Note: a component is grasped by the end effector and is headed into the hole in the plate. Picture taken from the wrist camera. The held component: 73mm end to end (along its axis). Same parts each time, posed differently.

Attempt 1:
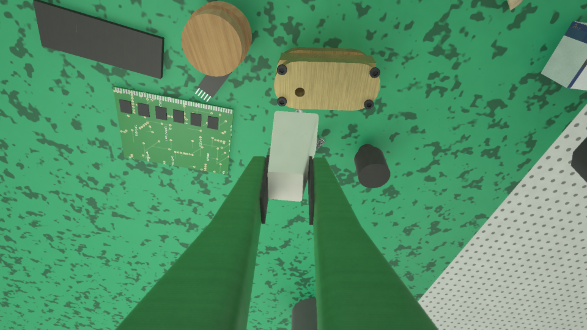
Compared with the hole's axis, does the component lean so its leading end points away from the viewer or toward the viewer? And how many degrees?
away, 3 degrees

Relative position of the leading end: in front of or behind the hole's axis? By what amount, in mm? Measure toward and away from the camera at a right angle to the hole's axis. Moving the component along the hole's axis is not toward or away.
behind, 3.4 mm
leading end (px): [299, 113]
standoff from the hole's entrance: 24.8 mm

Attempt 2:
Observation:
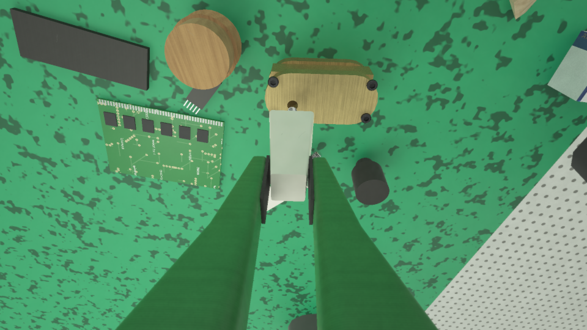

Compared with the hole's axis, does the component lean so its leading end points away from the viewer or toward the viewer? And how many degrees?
0 degrees

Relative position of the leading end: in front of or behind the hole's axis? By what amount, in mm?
0.0 mm
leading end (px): [292, 111]
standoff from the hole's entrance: 8.1 mm

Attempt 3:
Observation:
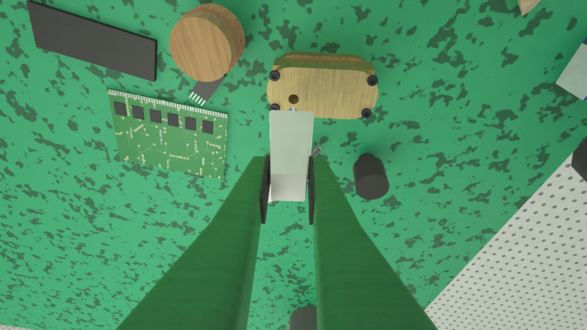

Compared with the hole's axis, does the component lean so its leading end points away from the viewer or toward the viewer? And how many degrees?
away, 2 degrees

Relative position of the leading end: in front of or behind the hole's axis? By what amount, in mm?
behind, 1.6 mm
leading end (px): [292, 111]
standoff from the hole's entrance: 13.5 mm

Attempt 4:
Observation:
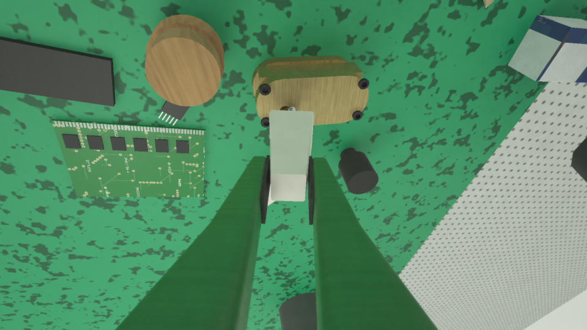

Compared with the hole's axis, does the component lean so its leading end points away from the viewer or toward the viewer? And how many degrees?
away, 9 degrees

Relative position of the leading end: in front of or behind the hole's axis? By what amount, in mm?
behind, 1.5 mm
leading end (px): [292, 111]
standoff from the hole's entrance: 0.8 mm

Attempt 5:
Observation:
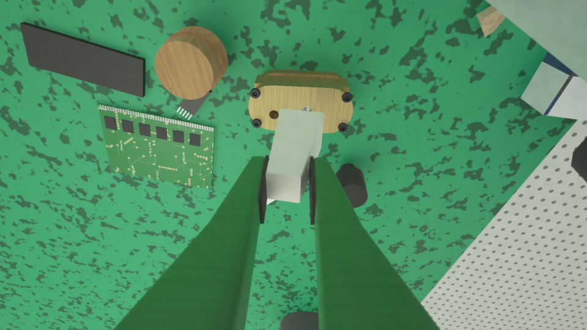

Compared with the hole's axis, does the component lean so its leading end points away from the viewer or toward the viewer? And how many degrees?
toward, 2 degrees

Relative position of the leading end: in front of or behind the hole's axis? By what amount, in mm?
in front, 15.3 mm
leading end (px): [306, 110]
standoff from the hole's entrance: 17.7 mm

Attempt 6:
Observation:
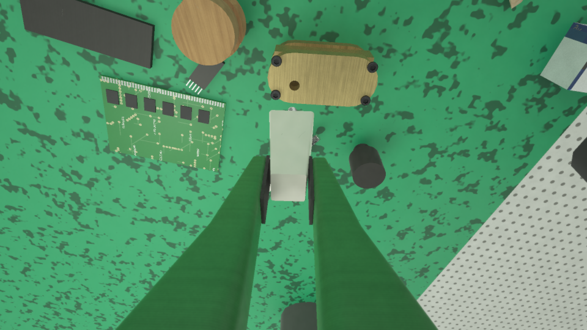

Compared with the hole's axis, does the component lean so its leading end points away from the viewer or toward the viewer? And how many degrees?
0 degrees

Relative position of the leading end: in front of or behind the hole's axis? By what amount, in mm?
behind, 8.6 mm
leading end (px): [292, 111]
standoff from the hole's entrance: 19.9 mm

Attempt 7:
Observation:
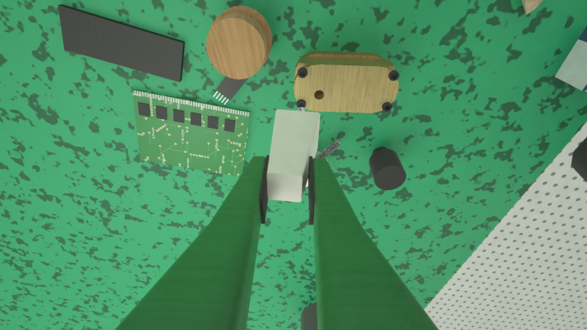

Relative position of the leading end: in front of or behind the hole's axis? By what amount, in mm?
in front, 1.9 mm
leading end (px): [301, 111]
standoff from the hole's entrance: 27.1 mm
